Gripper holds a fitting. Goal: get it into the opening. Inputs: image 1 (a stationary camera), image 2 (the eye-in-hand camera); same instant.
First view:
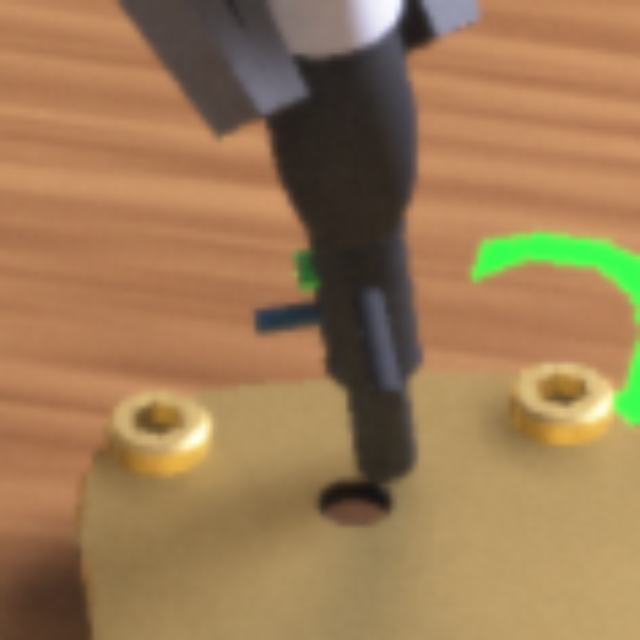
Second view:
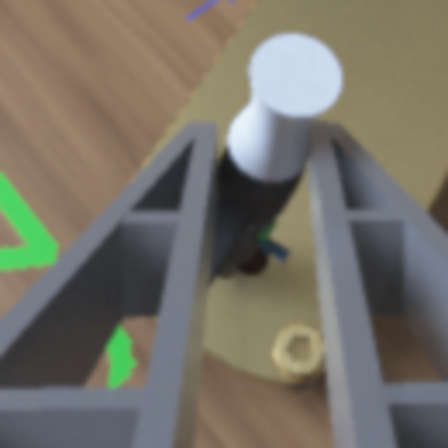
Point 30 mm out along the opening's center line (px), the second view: (248, 162)
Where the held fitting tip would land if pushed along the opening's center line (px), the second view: (225, 266)
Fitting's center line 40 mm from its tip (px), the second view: (278, 120)

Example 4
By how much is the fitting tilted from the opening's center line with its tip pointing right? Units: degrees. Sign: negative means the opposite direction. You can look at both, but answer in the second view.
-9

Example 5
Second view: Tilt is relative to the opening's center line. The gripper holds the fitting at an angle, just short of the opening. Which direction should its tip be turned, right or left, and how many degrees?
Right, 9 degrees
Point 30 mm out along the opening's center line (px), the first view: (360, 82)

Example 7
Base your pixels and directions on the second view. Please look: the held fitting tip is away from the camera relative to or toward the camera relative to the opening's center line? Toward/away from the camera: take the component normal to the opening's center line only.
Toward

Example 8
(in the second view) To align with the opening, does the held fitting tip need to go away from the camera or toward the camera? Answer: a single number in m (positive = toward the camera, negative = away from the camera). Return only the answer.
-0.001
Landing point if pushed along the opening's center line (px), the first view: (386, 472)
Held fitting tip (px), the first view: (387, 460)
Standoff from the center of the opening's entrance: 0.001 m
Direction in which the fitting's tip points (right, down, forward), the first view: [0.13, 0.71, 0.69]
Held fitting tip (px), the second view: (224, 264)

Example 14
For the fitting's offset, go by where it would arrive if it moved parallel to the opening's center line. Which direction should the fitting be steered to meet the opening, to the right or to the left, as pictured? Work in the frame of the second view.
It should be steered to the right.
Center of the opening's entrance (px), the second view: (251, 258)
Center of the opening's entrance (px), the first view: (355, 502)

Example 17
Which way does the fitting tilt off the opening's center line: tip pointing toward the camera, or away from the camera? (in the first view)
Away

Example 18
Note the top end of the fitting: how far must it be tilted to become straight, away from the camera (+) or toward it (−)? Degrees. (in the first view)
7°
